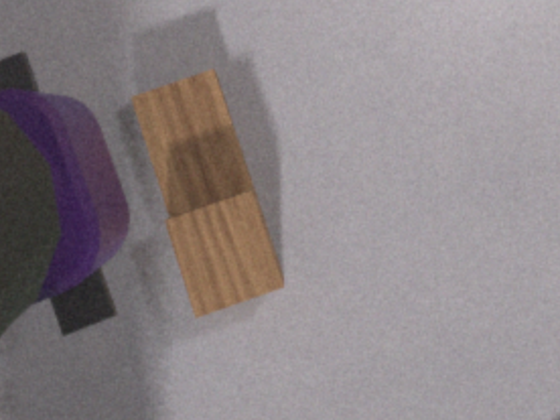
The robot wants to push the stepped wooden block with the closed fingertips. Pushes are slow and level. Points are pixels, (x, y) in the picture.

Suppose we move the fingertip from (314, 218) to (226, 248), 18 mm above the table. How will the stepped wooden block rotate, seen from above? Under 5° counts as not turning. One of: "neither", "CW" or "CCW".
CW
